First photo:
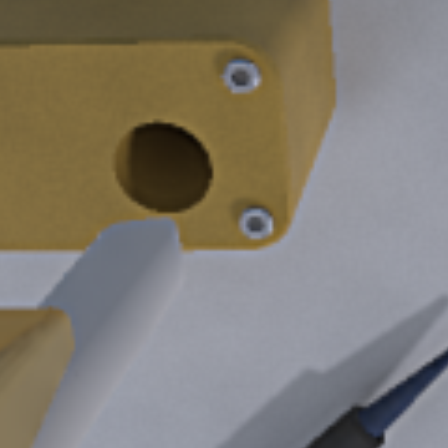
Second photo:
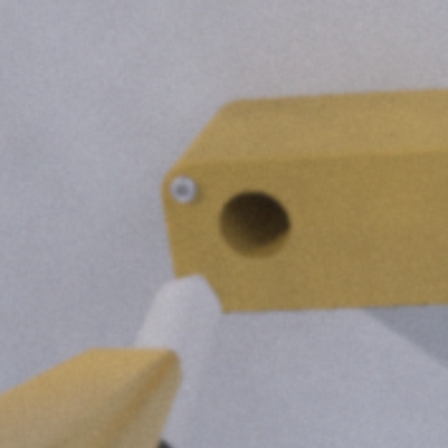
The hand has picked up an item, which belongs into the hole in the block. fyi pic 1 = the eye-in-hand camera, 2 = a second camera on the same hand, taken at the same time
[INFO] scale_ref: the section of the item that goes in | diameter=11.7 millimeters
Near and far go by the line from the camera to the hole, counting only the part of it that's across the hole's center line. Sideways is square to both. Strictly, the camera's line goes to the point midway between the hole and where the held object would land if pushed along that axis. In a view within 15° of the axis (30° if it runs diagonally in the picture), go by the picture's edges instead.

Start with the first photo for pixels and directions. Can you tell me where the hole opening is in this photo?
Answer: [163, 168]

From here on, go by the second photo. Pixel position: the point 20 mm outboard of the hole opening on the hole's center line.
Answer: [236, 267]

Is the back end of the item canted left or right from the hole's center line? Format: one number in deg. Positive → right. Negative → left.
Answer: 3

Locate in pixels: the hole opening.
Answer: [254, 225]

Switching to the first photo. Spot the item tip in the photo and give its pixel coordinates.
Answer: [166, 227]

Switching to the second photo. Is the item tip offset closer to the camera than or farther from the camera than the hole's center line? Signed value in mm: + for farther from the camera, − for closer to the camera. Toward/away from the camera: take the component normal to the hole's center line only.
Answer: 5

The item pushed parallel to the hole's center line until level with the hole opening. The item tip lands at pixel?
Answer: [222, 232]

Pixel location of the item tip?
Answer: [197, 282]

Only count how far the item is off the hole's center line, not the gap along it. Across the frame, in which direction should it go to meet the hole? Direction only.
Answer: right

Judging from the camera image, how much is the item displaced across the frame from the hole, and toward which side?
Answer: 5 mm toward the left

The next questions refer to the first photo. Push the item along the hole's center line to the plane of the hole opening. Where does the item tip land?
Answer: [207, 159]

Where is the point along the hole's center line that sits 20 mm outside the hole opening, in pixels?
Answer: [122, 227]

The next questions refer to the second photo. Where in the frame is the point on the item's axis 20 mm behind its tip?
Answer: [177, 339]

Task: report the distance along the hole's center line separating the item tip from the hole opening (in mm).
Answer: 23 mm

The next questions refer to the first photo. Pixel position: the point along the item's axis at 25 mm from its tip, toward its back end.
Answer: [92, 326]

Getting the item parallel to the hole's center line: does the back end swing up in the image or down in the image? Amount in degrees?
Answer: Down, 1°
